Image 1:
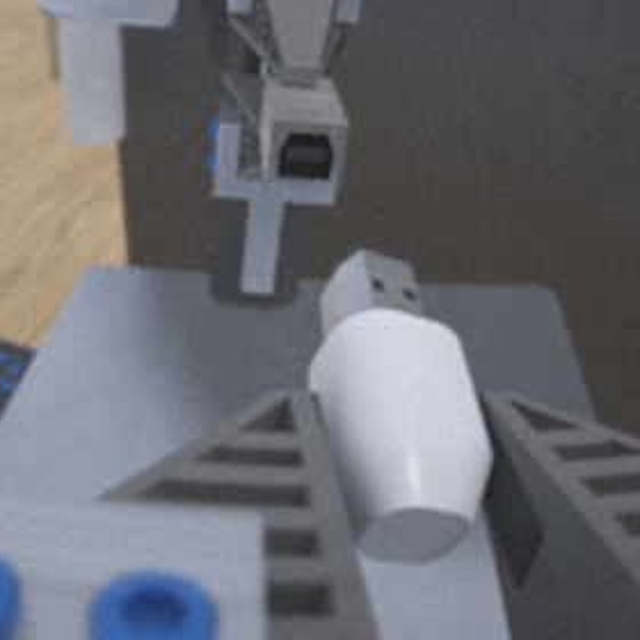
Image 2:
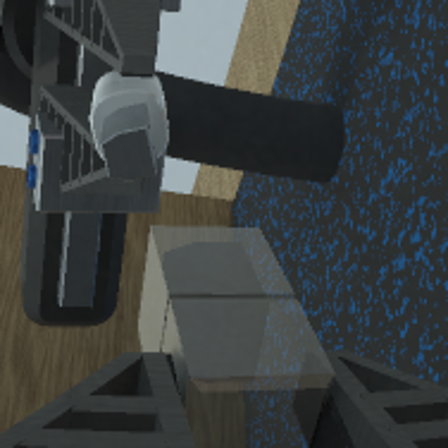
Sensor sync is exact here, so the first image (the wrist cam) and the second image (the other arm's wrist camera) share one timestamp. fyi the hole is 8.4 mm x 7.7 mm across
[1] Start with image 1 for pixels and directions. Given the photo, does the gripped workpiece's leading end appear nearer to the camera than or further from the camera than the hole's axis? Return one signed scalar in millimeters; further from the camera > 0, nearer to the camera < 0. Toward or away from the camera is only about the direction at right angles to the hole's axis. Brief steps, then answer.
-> Image 1: tip at (369, 282), hole at (306, 156)
Image 2: tip at (128, 156), hole at (197, 278)
Let g be the gap along the axis, d the offset away from image 1's camera, and s the offset to the right in image 1
s ≈ 3.8 mm
In image 1 it looks 14.3 mm out along the axis: 0.39 g + 0.92 d - 0.04 s = 14.3
In image 2 it looks 20.4 mm out along the axis: 0.53 g - 0.59 d - 0.62 s = 20.4
Solving: g = 41.1 mm, d = -1.7 mm
So: -1.7

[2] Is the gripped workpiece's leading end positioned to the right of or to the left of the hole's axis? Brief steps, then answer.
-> Tip at (369, 282), hole at (306, 156)
Gap along the axis ≈ 41.4 mm
Pushed straight in, it lands at (328, 140)
Its miss has a component of 25.1 px to the right
Scale that way ≈ 6.56 px/mm
Offset = 25.1 / 6.56 = 3.8 mm
So: right

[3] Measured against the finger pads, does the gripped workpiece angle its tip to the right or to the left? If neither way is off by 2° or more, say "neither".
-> neither

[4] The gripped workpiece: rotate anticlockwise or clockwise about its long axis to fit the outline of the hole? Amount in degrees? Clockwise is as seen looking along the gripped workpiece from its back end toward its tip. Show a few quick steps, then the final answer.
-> Across its tip, its midline runs from (335, 271) to (402, 293)
Matched to the hole, that would run from (331, 280) to (406, 284)
So it's rolled about 17° clockwise
So: anticlockwise, 17°

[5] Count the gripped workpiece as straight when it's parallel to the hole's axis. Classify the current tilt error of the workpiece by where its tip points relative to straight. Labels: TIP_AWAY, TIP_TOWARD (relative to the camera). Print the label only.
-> TIP_TOWARD

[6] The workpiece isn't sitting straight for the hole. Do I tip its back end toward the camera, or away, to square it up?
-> Toward

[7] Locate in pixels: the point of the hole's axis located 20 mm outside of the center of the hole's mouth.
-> (318, 215)

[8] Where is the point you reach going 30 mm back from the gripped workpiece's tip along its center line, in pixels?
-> (411, 518)

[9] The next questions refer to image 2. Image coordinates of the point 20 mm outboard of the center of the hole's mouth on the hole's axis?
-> (170, 197)

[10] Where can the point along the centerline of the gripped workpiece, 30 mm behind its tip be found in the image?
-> (130, 96)

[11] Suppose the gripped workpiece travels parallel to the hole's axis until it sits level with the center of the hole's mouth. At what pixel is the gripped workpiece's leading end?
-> (165, 303)

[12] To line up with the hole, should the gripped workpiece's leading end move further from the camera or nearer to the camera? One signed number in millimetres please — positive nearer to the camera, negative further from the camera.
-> 1.8

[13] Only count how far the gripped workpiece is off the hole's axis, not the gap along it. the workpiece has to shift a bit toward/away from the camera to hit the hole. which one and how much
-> toward, 1.8 mm
